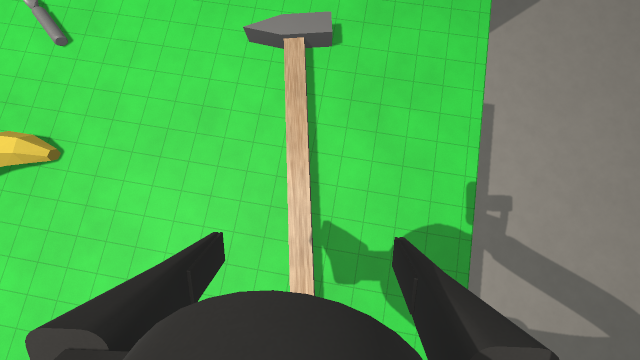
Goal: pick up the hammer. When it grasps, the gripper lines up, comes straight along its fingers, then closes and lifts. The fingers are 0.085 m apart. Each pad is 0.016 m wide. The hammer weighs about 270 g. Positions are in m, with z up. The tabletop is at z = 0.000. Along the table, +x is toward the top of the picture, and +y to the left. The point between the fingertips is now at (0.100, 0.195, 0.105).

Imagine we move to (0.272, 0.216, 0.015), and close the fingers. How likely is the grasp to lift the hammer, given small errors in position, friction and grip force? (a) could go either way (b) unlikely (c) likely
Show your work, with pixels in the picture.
Open fingertips: (248, 50) and (339, 51)
Their height above the table: 0.015 m
Way in: clear.
The fingers overlap it by 0.005 m from their tips.
Width at the pads: 0.019 m
Once gripped, the pads press on it about 5° from head-on.
Weight: about 270 g
Center of mass: (297, 54)
The pads can hold that.
Answer: c
